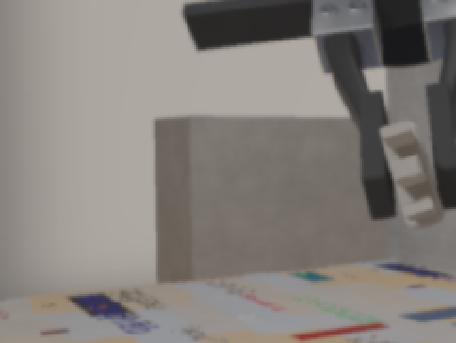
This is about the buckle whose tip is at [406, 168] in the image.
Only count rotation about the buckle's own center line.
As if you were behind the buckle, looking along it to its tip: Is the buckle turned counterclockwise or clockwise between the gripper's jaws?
clockwise

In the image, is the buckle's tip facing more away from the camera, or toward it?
toward

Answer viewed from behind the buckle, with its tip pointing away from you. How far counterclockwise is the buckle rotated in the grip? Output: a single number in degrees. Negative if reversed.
-9
